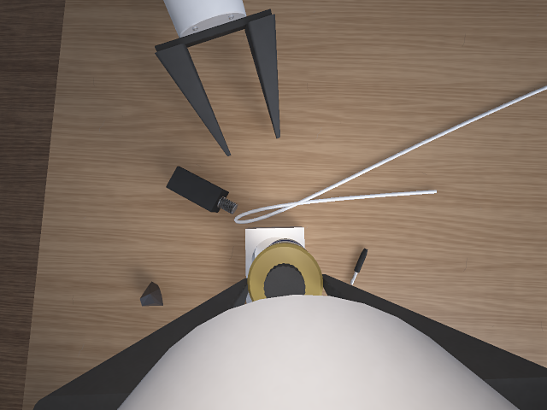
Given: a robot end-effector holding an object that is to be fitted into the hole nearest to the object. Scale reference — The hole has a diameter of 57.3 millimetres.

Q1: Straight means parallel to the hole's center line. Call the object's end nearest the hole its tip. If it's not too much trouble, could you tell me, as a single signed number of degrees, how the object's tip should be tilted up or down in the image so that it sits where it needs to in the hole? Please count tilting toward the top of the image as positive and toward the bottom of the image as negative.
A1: +4°
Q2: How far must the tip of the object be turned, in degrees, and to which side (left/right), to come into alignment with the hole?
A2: 3 degrees, left
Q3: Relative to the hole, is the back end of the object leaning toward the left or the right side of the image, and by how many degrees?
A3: Toward the left side, 3 degrees
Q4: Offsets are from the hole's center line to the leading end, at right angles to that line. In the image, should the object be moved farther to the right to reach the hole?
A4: No
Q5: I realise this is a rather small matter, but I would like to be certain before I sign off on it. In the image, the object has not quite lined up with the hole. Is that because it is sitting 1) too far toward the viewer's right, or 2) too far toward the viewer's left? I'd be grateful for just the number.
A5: 1
